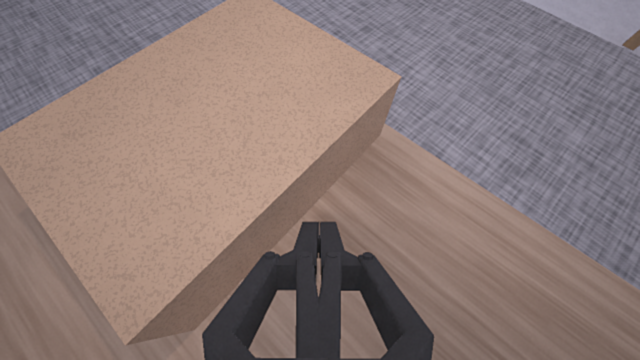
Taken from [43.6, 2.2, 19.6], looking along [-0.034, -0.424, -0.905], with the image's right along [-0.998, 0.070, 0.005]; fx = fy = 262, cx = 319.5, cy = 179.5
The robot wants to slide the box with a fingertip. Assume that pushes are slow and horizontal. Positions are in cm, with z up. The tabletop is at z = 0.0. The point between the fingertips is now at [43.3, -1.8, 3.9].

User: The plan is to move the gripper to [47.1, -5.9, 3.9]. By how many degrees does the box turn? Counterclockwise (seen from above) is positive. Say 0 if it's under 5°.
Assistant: 0

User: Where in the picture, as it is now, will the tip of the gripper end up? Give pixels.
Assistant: [258, 173]
